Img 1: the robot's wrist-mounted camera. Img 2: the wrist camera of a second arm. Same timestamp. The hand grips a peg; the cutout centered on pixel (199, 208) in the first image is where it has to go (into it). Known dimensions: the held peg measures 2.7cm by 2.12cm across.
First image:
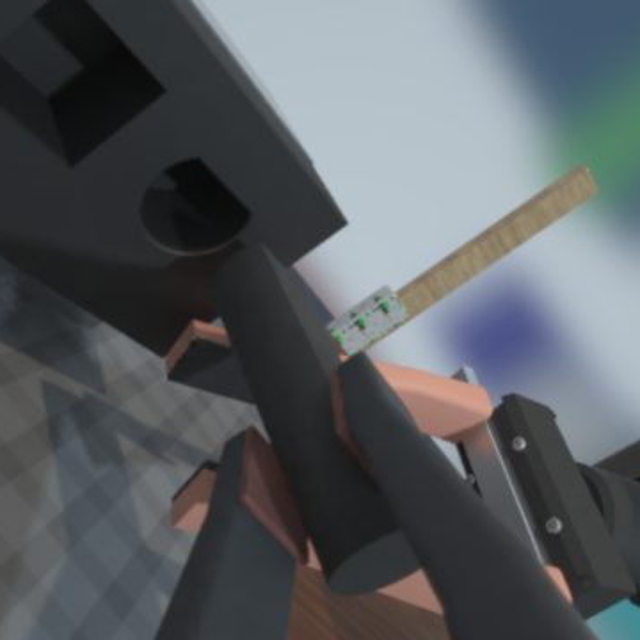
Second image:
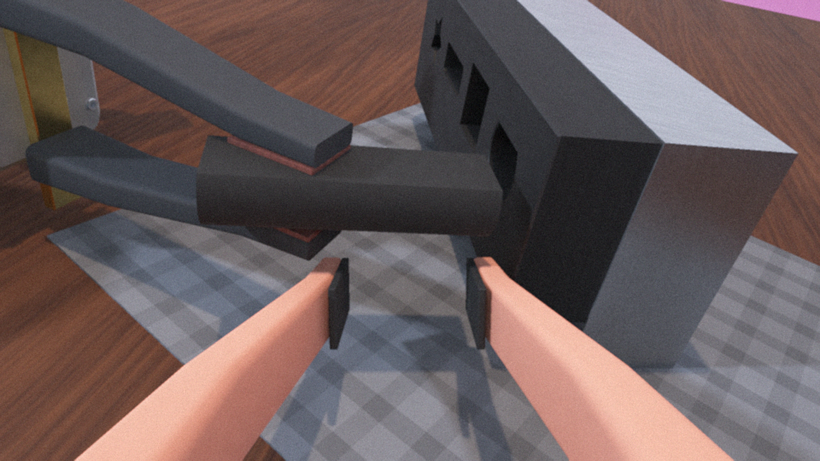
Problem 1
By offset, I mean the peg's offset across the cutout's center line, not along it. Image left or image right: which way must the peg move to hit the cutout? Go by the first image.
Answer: Image left
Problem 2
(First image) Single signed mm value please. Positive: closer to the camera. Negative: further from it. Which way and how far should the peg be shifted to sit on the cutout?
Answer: 21.7
